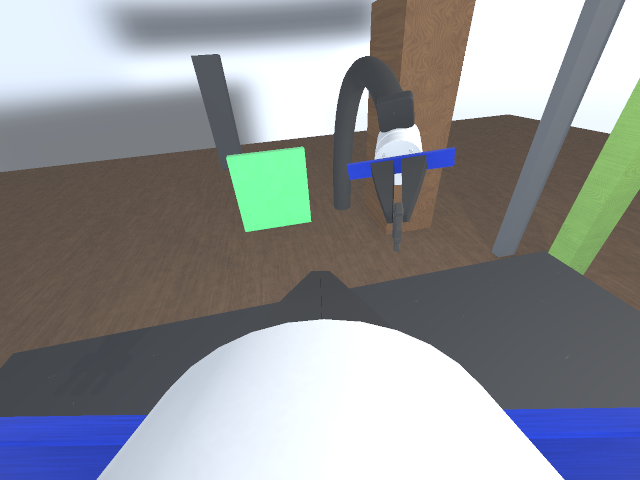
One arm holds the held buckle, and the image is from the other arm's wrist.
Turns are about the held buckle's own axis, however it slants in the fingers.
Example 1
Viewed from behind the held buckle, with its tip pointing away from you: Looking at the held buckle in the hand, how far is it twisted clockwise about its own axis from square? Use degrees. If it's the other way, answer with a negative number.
-9
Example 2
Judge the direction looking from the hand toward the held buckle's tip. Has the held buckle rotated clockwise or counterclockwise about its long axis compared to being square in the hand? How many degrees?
9 deg counterclockwise
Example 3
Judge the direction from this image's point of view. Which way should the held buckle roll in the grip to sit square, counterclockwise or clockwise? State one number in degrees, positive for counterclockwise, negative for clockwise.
9
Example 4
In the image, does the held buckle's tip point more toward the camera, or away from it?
Toward
